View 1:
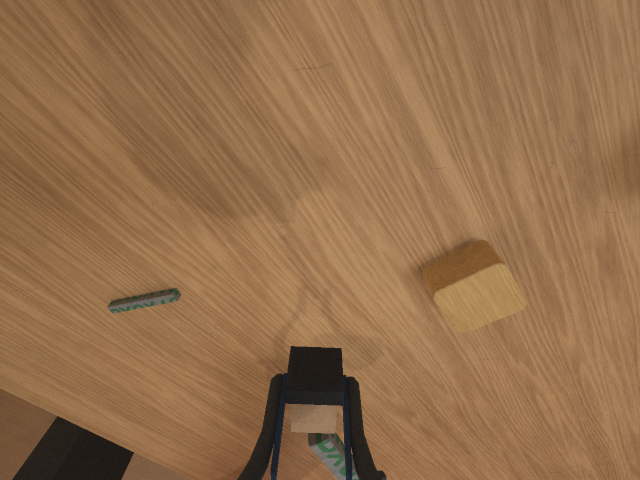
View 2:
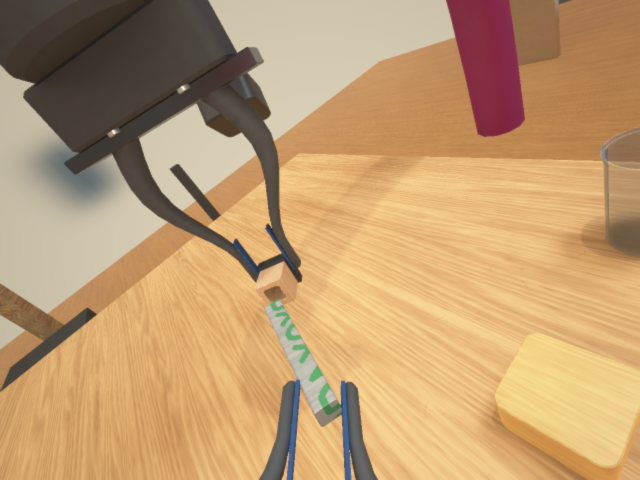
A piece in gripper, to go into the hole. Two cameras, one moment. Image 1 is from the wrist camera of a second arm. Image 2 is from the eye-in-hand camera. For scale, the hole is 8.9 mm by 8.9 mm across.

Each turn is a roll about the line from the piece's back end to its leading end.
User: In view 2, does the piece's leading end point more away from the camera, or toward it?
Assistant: Away
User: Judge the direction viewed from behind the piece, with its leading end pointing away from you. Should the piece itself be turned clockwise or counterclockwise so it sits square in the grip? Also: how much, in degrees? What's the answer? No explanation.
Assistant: Clockwise, 22°
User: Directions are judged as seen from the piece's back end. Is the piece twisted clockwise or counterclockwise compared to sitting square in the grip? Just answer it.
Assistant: Counterclockwise
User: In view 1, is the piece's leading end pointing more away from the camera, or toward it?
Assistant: Toward
